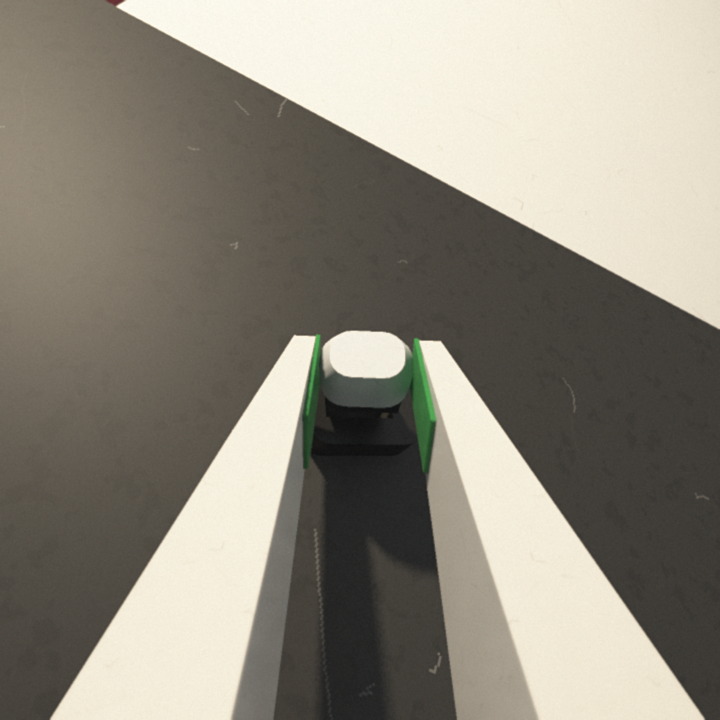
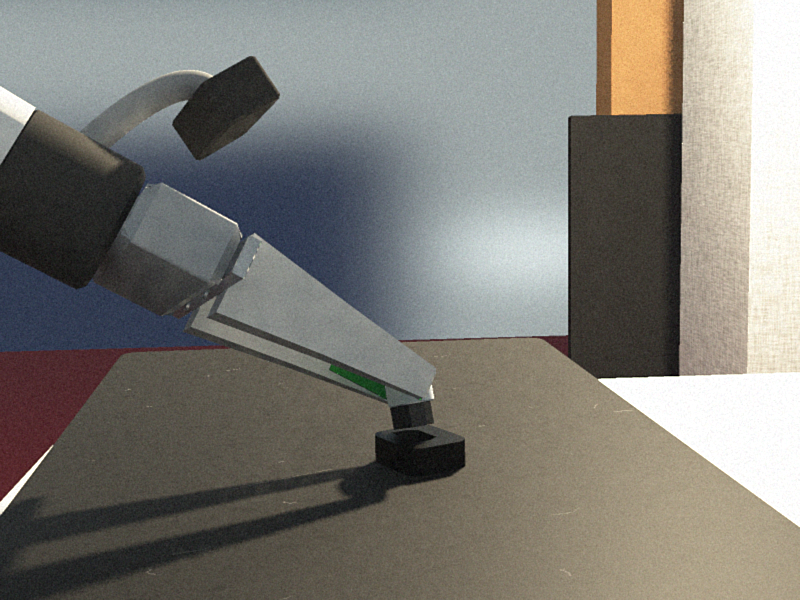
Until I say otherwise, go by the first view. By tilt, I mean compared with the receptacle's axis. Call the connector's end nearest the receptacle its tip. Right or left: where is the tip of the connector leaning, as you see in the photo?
right
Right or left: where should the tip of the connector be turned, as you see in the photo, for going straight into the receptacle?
left
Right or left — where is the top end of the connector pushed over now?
It is pushed over to the left.
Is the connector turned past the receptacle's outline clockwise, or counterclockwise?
clockwise
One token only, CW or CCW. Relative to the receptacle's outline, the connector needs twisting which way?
CCW
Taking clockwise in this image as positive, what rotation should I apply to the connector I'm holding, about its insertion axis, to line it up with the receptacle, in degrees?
-7°
